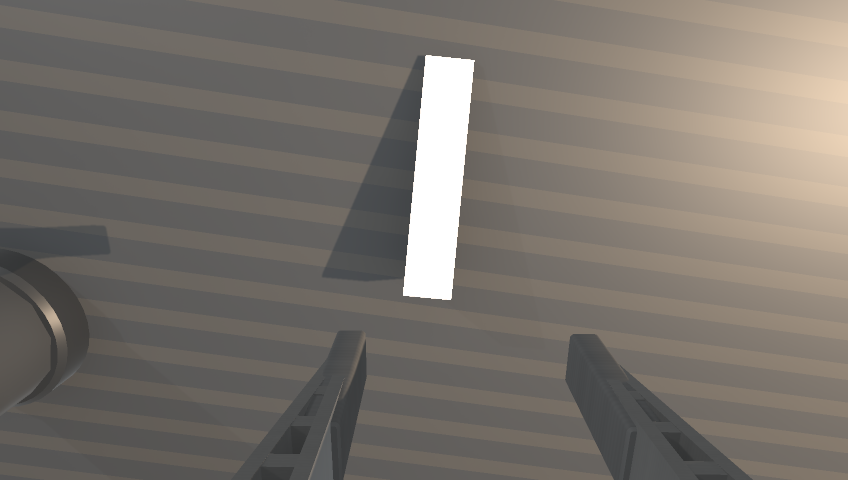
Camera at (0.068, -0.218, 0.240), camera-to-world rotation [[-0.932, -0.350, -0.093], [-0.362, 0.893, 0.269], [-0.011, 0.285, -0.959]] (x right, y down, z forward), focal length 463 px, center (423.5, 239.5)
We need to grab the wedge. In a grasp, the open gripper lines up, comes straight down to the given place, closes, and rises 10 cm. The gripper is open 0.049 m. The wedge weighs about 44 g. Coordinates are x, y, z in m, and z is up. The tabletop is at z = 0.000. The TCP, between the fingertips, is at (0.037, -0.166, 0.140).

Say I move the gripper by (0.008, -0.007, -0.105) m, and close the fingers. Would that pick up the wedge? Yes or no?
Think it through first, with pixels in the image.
Open fingertips: (385, 216) and (493, 217)
Their height above the table: 0.034 m
Way in: clear.
Between the pads: nothing. They close 0.010 m short of it.
Answer: No
